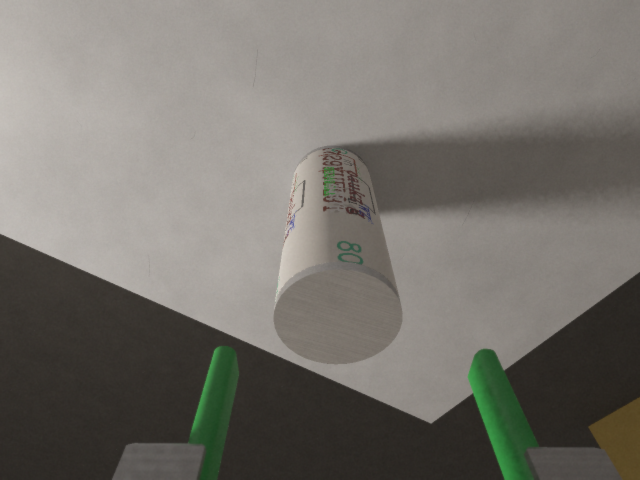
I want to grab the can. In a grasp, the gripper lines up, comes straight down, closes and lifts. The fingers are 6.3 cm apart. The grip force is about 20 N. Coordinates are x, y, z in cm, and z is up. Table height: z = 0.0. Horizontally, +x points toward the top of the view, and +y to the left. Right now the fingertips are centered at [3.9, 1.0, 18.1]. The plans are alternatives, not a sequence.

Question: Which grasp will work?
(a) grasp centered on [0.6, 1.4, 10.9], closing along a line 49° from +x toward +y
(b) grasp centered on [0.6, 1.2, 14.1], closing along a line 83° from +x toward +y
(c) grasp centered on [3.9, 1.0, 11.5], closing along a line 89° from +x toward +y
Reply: (a)

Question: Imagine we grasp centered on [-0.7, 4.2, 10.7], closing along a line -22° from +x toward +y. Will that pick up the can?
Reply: No

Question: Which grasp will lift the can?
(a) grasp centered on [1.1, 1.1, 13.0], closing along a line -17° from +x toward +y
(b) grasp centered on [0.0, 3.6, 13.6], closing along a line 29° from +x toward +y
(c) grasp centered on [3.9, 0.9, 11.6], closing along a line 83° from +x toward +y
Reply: (a)

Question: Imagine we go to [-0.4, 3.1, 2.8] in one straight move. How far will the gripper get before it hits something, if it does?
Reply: About 6.4 cm

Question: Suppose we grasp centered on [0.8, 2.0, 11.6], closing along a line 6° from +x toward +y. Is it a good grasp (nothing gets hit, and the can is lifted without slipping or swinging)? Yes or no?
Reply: Yes

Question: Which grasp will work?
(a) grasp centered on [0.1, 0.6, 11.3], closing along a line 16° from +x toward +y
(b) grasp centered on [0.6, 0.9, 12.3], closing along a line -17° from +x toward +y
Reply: (b)

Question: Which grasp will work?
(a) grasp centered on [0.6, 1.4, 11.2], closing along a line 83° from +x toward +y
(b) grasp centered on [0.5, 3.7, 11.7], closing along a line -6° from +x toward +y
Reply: (a)

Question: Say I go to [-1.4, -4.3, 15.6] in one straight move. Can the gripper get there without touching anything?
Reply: Yes.

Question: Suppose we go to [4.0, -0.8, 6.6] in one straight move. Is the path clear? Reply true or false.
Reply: false

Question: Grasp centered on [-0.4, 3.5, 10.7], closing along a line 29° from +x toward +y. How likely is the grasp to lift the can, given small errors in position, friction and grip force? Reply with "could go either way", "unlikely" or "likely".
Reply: unlikely

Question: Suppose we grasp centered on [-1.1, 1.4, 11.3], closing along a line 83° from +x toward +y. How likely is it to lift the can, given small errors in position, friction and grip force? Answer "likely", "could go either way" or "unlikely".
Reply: could go either way

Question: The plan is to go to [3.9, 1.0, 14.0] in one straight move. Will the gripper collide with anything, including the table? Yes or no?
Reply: No
